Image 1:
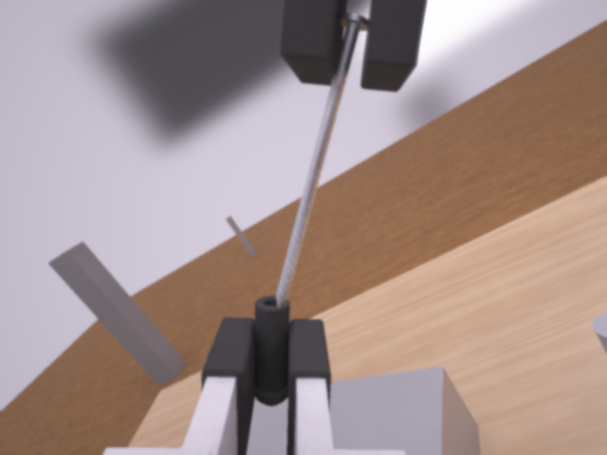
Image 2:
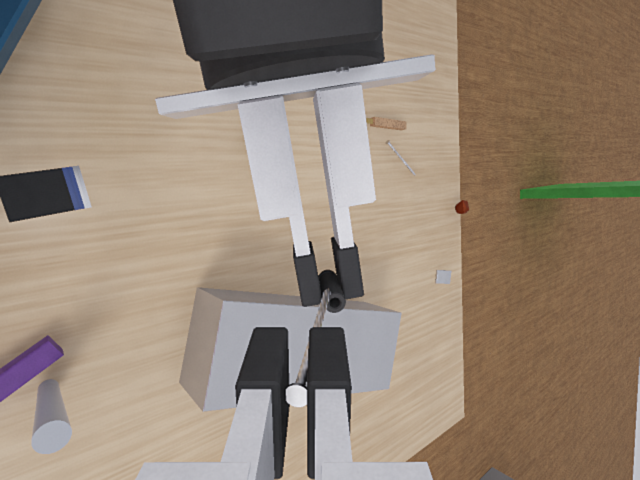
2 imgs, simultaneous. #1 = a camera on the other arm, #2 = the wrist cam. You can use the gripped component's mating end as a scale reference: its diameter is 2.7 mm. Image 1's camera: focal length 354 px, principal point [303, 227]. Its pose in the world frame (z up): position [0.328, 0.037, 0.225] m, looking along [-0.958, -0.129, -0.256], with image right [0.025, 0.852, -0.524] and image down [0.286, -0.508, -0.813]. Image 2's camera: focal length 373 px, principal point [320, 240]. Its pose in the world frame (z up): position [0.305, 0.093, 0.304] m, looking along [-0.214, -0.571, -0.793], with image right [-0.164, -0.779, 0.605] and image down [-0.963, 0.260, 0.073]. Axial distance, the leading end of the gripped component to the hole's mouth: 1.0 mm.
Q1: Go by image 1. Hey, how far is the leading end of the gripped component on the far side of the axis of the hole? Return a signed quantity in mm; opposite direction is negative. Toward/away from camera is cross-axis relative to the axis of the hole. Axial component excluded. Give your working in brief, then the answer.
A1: Image 1: leading end at [278, 310], hole at [272, 301]
Image 2: leading end at [328, 288], hole at [334, 303]
Let g be the gap along the axis, d the offset away from image 1's camera, and s the offset to the right in image 1
s ≈ 1.4 mm
In image 1 it looks -2.1 mm out along the axis: 0.91 g + 0.4 d = -2.1
In image 2 it looks -6.1 mm out along the axis: 0.45 g + 0.89 d - 0.06 s = -6.1
Solving: g = 0.9 mm, d = -7.2 mm
Final answer: -7.2
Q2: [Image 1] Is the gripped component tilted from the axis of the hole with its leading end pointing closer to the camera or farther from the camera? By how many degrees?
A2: farther, 3°
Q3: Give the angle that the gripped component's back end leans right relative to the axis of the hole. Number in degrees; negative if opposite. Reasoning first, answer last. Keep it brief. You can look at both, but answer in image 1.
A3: Leading end at [278, 310]
50 mm back along its center line: [337, 88]
If it were straight, that would be at [280, 81]
The difference has a component of 56.1 px right
At about 4.97 px/mm, that's 56.1 / 4.97 = 11.3 mm
Its back end leans asin(11.3 / 50) = 13° that way, so its leading end points left
Final answer: 13
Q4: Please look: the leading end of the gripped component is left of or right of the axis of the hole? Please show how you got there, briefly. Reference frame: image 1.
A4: Leading end at [278, 310], hole at [272, 301]
Gap along the axis ≈ 1.0 mm
Pushed straight in, it lands at [278, 314]
Its miss has a component of 5.7 px right
Scale that way ≈ 4.15 px/mm
Offset = 5.7 / 4.15 = 1.4 mm
Final answer: right
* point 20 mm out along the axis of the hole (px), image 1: [272, 223]
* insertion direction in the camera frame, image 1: [-0.02, 0.98, 0.21]
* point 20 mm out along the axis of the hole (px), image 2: [342, 328]
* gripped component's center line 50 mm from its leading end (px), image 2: [306, 364]
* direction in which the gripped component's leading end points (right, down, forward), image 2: [0.14, -0.27, 0.95]
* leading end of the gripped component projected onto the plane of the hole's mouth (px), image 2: [328, 287]
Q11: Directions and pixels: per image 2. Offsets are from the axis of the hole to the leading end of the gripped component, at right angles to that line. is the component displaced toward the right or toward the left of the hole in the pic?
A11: toward the left
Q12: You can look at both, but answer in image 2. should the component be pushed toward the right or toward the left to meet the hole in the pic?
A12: toward the right
